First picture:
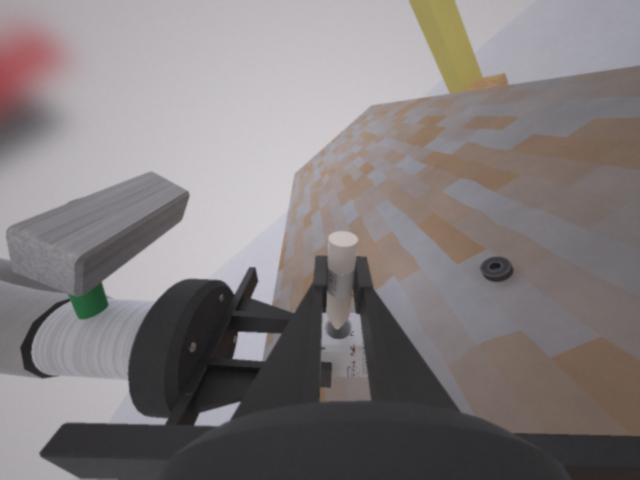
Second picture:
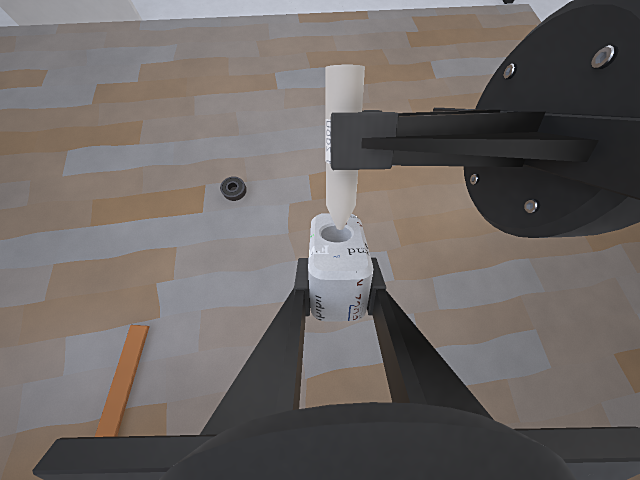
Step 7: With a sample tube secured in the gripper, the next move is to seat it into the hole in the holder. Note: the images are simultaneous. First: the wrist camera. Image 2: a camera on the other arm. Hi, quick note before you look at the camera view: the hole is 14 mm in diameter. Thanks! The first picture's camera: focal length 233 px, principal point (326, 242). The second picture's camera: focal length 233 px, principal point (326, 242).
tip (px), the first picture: (337, 326)
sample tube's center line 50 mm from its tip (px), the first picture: (342, 252)
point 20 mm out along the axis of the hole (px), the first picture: (337, 302)
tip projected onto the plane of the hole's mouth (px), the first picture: (337, 329)
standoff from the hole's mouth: 0.0025 m
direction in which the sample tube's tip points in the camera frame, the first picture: [-0.02, 0.84, 0.53]
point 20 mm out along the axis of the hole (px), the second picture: (337, 190)
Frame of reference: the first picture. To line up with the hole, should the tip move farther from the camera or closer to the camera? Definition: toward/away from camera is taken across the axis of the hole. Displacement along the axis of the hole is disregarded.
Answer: farther
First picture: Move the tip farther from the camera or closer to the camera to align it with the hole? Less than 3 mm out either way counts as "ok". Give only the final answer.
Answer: ok
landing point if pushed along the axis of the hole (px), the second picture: (339, 232)
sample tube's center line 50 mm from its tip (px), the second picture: (344, 94)
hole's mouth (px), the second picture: (336, 232)
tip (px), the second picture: (340, 228)
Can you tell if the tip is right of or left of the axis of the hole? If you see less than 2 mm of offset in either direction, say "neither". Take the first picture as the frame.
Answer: neither
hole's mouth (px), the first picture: (338, 327)
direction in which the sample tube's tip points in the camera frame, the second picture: [0.00, 0.85, 0.52]
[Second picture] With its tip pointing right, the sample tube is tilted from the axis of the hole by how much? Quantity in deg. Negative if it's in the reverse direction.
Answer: 1
